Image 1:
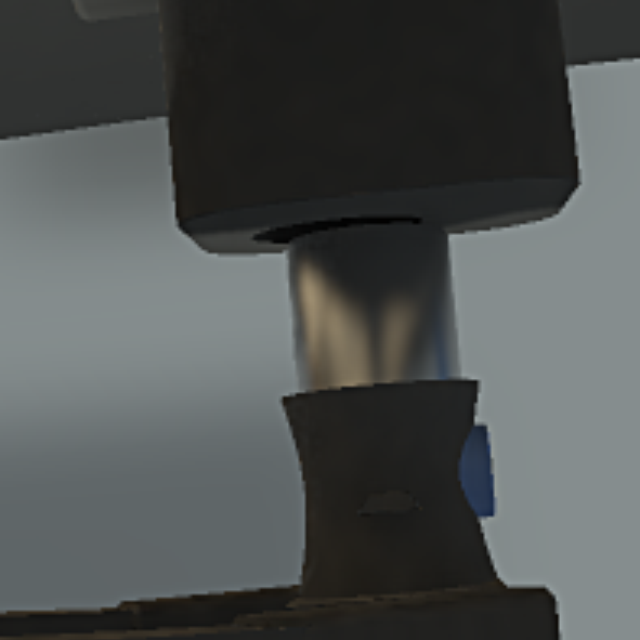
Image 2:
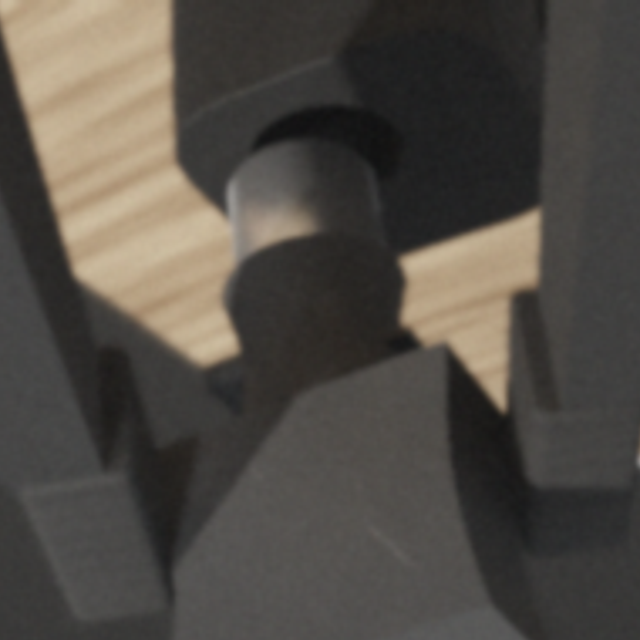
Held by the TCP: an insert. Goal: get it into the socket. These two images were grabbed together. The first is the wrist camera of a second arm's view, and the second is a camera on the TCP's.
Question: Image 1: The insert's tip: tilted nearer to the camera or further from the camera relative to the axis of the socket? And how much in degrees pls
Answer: further, 2 deg

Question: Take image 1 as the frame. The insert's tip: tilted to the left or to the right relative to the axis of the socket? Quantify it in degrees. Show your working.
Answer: Tip at [366, 237]
20 mm back along its center line: [387, 477]
If it were straight, that would be at [392, 476]
The difference has a component of 4.9 px to the left
At about 12.11 px/mm, that's 4.9 / 12.11 = 0.4 mm
Its tail end leans asin(0.4 / 20) = 1° that way, so its tip points to the right
Answer: right, 1 deg

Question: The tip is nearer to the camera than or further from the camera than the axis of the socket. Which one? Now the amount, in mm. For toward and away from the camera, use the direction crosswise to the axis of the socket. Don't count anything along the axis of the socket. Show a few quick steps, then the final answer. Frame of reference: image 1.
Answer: Image 1: tip at [366, 237], socket at [337, 229]
Image 2: tip at [300, 185], socket at [326, 154]
Let g be the gap along the axis, d the offset away from image 1's camera, and s the offset to the right in image 1
s ≈ 2.3 mm
In image 1 it looks 0.9 mm out along the axis: 0.99 g + 0.12 d = 0.9
In image 2 it looks -2.6 mm across the axis (right is positive): -0.93 d + 0.37 s = -2.6
Solving: g = 0.5 mm, d = 3.7 mm
Answer: further, 3.7 mm

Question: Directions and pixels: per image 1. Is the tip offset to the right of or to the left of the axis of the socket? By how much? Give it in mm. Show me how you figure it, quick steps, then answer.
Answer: Tip at [366, 237], socket at [337, 229]
Gap along the axis ≈ 0.5 mm
Pushed straight in, it lands at [366, 232]
Its miss has a component of 28.5 px to the right
Scale that way ≈ 12.14 px/mm
Offset = 28.5 / 12.14 = 2.3 mm
Answer: right, 2.3 mm
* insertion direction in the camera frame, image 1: [-0.11, -0.99, 0.07]
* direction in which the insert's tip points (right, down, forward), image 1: [-0.09, -0.99, 0.11]
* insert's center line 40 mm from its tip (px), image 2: [348, 553]
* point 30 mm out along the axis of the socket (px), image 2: [353, 429]
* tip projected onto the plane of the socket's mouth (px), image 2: [300, 181]
